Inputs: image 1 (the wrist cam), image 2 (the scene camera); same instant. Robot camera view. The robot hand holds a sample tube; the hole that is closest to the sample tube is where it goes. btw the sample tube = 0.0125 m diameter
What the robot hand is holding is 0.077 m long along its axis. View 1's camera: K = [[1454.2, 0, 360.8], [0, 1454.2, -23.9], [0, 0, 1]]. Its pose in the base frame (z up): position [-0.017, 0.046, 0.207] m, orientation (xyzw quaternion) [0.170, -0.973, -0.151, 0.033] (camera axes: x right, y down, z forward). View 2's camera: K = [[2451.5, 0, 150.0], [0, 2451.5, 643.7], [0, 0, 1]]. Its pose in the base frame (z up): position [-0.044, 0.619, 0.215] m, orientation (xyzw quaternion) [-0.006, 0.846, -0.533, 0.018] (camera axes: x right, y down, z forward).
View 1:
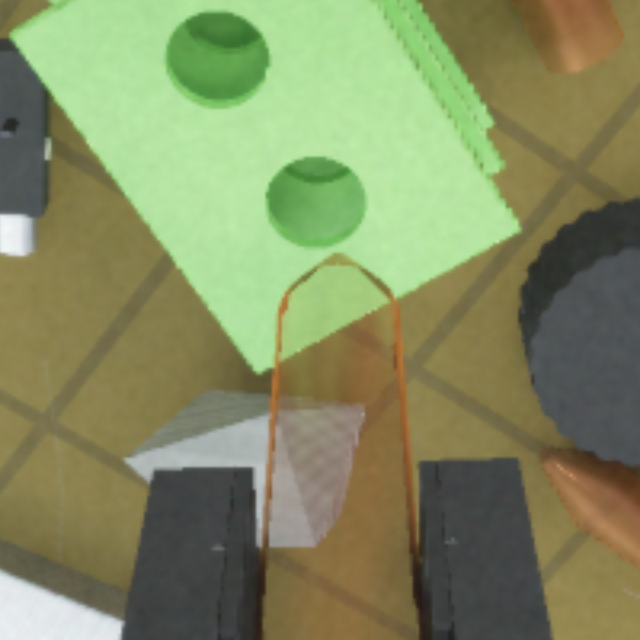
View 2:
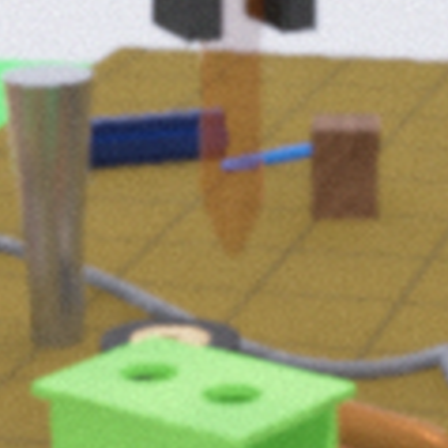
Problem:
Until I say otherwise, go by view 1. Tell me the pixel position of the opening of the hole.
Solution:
(315, 203)
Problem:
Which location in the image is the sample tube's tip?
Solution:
(338, 265)
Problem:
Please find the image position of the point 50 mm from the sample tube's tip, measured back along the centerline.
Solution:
(339, 588)
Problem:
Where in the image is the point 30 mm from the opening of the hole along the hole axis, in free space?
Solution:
(311, 327)
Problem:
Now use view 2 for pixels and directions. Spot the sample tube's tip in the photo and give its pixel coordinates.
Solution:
(233, 254)
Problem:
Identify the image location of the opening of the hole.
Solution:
(231, 393)
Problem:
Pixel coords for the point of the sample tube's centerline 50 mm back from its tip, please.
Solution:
(230, 13)
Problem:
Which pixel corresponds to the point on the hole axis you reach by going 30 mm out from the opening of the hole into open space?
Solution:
(230, 256)
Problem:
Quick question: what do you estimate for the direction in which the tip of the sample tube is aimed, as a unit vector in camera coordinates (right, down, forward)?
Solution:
[0.02, 0.90, 0.43]
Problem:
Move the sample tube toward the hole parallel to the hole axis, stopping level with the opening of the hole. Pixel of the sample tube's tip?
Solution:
(234, 382)
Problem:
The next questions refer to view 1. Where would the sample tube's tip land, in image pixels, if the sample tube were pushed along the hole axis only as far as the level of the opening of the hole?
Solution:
(338, 155)
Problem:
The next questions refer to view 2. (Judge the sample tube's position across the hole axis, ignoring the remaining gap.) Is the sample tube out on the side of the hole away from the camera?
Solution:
Yes
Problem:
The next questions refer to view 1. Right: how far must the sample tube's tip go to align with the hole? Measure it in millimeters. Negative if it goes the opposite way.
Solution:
-2.8
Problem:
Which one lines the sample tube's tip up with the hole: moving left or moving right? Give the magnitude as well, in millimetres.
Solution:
Left, 2.8 mm
